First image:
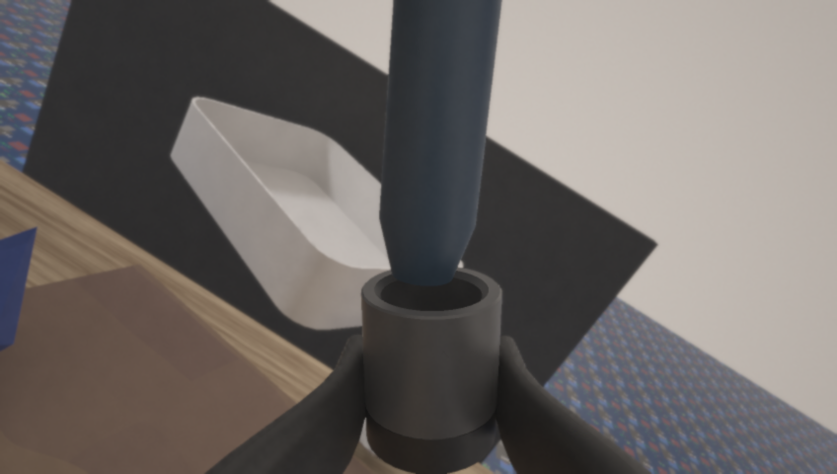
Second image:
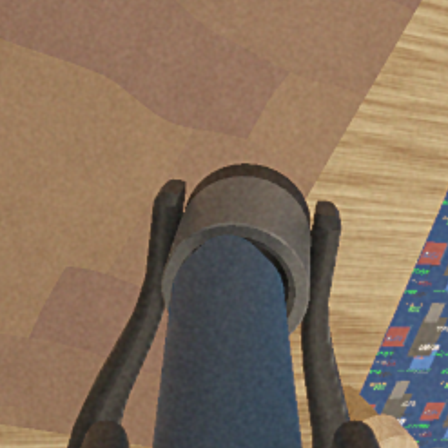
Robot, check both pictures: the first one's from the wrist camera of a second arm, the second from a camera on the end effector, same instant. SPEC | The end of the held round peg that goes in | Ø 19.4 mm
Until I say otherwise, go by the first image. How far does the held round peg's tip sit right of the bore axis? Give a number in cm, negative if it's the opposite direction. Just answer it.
-0.19
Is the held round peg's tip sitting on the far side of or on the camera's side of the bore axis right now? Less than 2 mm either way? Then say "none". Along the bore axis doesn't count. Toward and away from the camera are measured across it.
far side
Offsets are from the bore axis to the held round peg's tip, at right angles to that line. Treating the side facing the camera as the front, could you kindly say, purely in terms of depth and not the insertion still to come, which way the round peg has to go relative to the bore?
Toward the front
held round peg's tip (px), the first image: (422, 274)
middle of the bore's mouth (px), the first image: (431, 287)
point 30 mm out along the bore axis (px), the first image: (432, 132)
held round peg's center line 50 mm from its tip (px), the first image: (446, 13)
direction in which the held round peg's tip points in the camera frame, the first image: [-0.09, 0.96, 0.27]
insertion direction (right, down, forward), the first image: [0.00, 0.96, 0.29]
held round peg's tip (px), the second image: (227, 266)
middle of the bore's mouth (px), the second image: (234, 291)
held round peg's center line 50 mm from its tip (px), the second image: (227, 425)
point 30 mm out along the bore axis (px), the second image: (219, 377)
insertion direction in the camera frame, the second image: [0.11, -0.43, 0.90]
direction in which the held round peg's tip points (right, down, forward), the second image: [0.02, -0.43, 0.90]
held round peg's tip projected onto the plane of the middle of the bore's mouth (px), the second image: (227, 265)
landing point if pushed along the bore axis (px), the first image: (422, 277)
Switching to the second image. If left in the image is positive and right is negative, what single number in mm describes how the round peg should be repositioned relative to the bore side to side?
-2.2 mm
